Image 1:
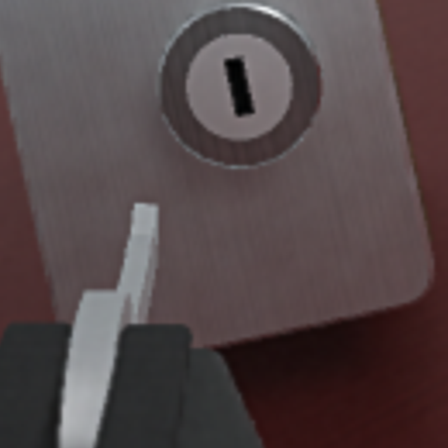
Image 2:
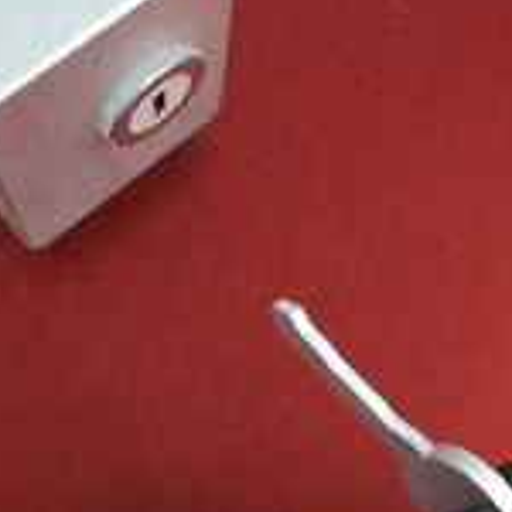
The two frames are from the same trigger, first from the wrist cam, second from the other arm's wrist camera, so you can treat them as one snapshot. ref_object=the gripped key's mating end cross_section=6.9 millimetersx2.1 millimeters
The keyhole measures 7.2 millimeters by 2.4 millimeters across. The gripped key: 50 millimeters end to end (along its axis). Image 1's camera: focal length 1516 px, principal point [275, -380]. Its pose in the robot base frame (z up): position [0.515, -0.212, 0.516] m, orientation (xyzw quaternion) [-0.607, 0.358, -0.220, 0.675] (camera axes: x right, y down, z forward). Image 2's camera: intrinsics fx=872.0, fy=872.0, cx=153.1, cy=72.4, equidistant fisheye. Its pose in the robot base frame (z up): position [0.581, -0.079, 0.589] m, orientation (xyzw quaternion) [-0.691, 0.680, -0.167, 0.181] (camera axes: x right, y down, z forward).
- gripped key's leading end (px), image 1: [147, 222]
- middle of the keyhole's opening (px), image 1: [239, 86]
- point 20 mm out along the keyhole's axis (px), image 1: [233, 142]
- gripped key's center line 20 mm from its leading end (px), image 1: [127, 314]
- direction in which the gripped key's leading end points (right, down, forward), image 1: [0.00, 0.01, 1.00]
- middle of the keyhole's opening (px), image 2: [160, 103]
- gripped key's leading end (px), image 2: [276, 304]
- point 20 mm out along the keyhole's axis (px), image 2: [243, 192]
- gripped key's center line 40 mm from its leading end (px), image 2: [459, 496]
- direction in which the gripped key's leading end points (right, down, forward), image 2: [-0.65, -0.67, 0.37]
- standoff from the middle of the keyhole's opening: 36.3 mm
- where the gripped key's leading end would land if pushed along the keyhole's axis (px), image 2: [121, 134]
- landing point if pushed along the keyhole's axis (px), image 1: [175, 105]
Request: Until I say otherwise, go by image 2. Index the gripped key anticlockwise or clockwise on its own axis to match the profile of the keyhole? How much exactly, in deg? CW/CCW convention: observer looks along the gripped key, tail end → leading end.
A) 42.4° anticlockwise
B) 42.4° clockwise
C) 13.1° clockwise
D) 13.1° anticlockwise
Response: D
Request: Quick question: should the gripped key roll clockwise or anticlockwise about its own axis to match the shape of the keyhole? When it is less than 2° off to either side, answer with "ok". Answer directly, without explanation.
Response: anticlockwise
